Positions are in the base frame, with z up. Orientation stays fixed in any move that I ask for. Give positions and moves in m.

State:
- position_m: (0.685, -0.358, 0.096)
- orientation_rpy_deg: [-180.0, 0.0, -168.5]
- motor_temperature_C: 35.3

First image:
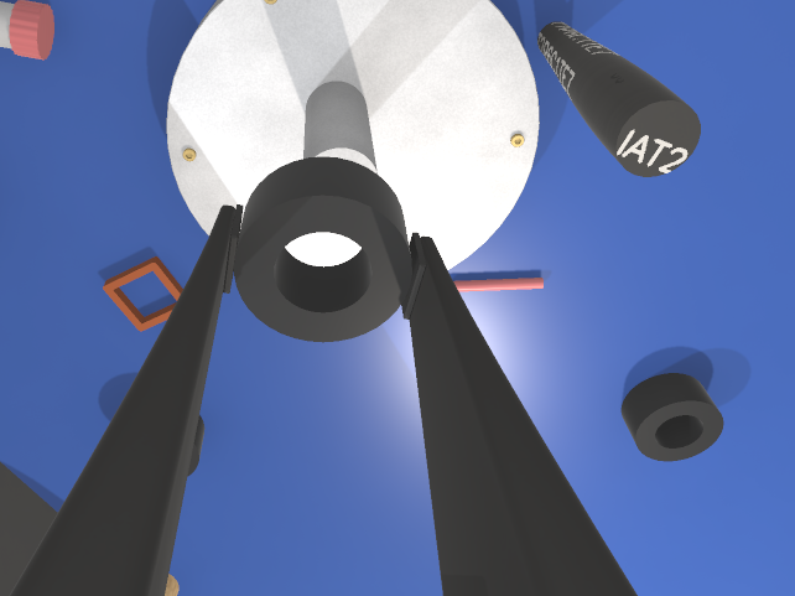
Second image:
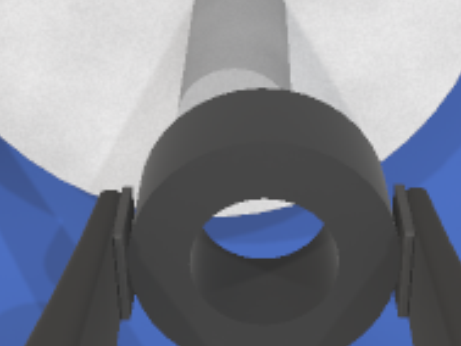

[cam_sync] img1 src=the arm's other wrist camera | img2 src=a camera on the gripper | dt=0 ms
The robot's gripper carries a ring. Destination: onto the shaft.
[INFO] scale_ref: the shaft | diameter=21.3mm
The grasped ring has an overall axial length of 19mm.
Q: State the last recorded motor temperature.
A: 35.3 C
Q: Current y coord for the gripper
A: -0.358
